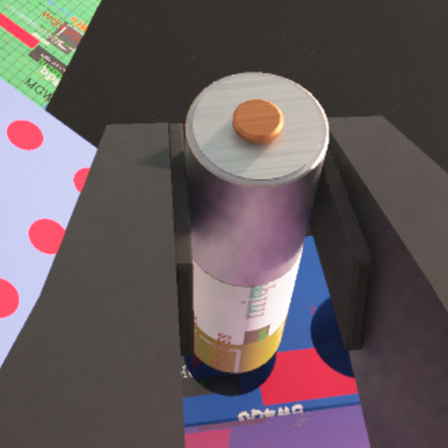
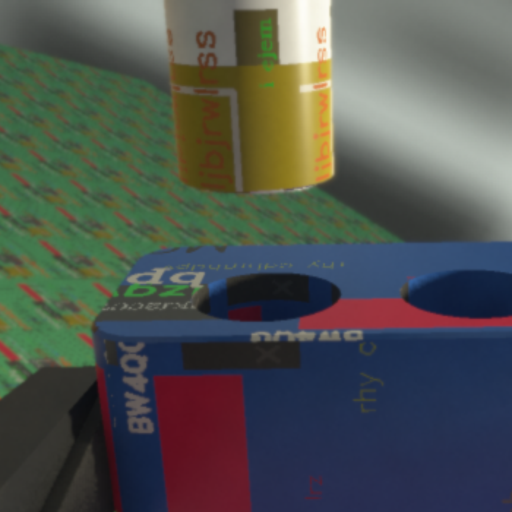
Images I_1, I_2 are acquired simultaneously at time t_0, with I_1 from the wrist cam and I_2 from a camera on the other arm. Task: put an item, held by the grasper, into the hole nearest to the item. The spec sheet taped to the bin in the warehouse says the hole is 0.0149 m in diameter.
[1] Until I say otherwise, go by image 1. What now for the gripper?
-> Shift the item 1 mm away from the viewer. Then guide it straight in.
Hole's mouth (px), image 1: [229, 349]
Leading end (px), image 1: [233, 326]
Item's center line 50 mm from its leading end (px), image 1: [257, 125]
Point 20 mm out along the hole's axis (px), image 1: [235, 296]
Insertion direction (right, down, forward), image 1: [0.01, 0.59, 0.81]
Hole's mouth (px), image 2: [266, 295]
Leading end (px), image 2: [257, 178]
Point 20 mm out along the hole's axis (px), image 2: [255, 87]
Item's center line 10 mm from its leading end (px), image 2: [250, 67]
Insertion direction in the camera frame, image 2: [0.01, 0.92, 0.39]
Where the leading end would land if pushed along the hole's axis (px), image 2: [263, 298]
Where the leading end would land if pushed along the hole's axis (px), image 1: [229, 355]

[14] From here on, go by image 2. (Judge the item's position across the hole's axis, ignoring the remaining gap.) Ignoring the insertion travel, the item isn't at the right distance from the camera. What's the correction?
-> Move it farther from the camera.
